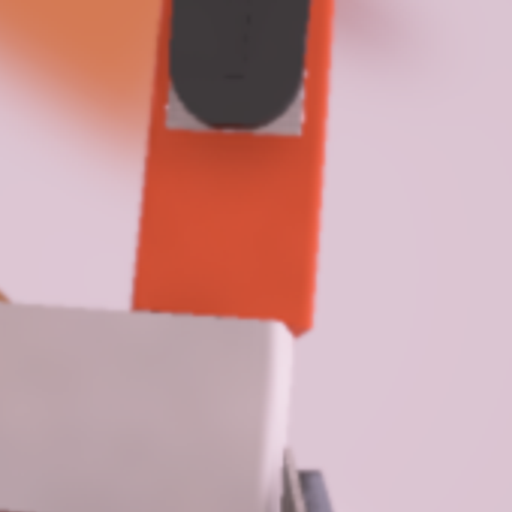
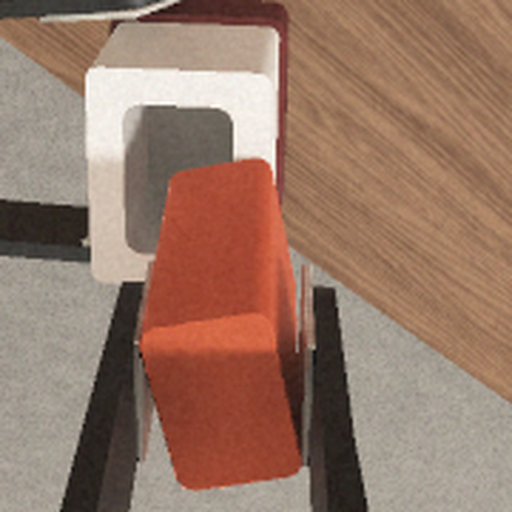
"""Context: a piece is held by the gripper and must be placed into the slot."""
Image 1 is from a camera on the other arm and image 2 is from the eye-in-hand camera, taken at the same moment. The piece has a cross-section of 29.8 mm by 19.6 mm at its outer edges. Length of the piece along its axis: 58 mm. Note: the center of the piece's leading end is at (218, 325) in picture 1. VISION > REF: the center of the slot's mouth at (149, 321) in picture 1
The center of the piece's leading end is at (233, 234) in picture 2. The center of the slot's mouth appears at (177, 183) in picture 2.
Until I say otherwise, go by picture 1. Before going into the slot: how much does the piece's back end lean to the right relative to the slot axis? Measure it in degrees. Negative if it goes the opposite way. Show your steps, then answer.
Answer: Tip at (218, 325)
30 mm back along its center line: (233, 153)
If it were straight, that would be at (231, 151)
The difference has a component of 1.8 px to the right
At about 5.81 px/mm, that's 1.8 / 5.81 = 0.3 mm
Its back end leans asin(0.3 / 30) = 1° that way, so its tip points to the left
Final answer: 1
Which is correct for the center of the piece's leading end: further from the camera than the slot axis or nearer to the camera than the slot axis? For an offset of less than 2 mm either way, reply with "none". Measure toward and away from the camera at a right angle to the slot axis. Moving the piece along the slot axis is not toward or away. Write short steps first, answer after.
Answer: Picture 1: tip at (218, 325), slot at (149, 321)
Picture 2: tip at (233, 234), slot at (177, 183)
Let g be the gap along the axis, d the offset away from picture 1's camera, and s the offset to the right in picture 1
s ≈ 11.4 mm
In picture 1 it looks 0.2 mm out along the axis: 1.0 g - 0.07 d = 0.2
In picture 2 it looks 13.1 mm across the axis (right is positive): 0.91 d + 0.42 s = 13.1
Solving: g = 0.8 mm, d = 9.1 mm
Final answer: Further
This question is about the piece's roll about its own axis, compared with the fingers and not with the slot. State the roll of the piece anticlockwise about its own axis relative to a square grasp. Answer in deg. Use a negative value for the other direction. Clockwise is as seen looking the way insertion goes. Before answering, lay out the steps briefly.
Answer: Across its tip, its midline runs from (130, 317) to (305, 334)
Square in the fingers, that would run from (131, 319) to (306, 332)
So it's rolled about 12° anticlockwise
Final answer: 12
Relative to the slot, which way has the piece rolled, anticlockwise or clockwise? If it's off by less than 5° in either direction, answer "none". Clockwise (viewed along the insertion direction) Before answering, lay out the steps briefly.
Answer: Across its tip, its midline runs from (130, 317) to (305, 334)
Matched to the slot, that would run from (131, 319) to (306, 332)
So it's rolled about 12° anticlockwise
Final answer: Anticlockwise
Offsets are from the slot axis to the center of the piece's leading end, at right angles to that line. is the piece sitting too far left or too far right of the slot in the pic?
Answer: too far right
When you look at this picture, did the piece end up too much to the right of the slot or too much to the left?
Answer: right
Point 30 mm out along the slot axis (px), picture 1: (164, 139)
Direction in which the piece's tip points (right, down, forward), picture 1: [-0.09, 0.98, -0.16]
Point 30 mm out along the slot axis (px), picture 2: (155, 254)
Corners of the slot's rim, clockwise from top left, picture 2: (122, 103), (233, 108), (231, 258), (125, 253)
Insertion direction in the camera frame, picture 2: [0.06, -0.34, 0.94]
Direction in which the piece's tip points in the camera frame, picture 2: [0.01, -0.34, 0.94]
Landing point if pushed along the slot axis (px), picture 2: (233, 232)
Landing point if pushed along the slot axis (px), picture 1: (218, 330)
